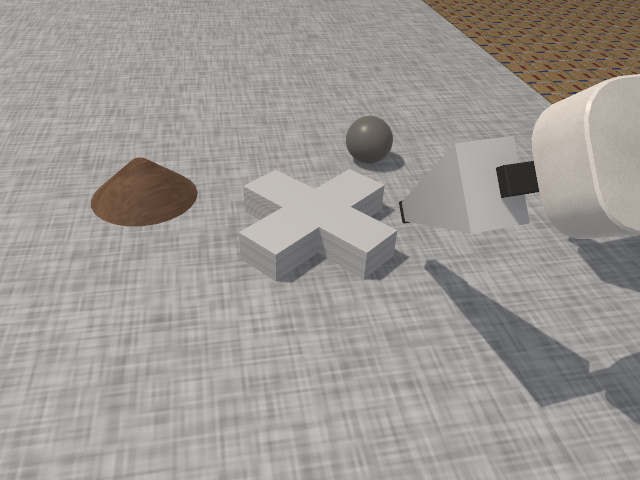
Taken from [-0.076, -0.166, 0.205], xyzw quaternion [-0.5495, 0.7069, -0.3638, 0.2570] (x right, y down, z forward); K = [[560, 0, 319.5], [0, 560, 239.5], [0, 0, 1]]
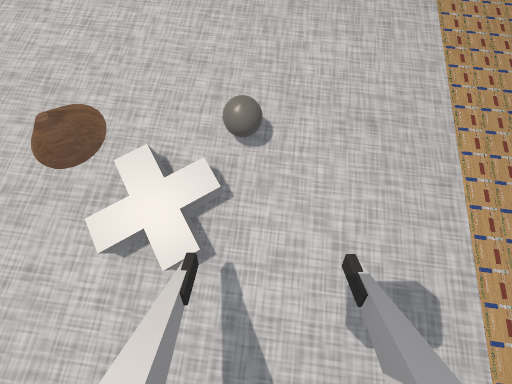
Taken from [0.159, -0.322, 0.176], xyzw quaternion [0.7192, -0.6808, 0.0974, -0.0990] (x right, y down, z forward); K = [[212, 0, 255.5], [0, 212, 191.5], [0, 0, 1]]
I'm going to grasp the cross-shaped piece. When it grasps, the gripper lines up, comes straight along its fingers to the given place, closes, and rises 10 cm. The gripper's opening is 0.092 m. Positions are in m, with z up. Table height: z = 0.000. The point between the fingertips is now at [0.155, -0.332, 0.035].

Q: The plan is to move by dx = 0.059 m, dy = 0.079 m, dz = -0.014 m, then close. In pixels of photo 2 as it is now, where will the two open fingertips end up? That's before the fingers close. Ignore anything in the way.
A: [110, 172] and [229, 173]

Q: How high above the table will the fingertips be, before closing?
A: 0.021 m

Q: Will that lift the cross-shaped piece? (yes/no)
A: no

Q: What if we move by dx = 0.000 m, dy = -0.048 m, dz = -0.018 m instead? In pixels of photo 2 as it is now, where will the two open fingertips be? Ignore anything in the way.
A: [272, 261] and [401, 262]

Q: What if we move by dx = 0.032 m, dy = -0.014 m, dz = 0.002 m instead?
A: [224, 209] and [362, 210]
